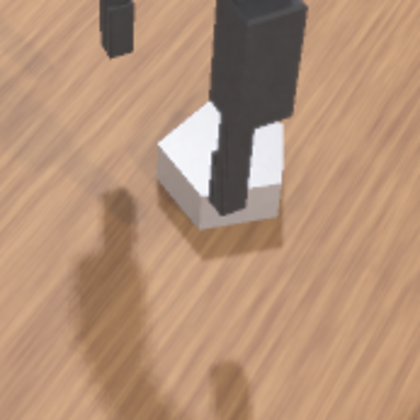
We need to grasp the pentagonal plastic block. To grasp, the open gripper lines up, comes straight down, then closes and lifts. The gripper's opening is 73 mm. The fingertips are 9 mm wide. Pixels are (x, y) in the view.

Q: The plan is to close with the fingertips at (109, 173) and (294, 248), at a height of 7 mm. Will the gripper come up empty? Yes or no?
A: Yes
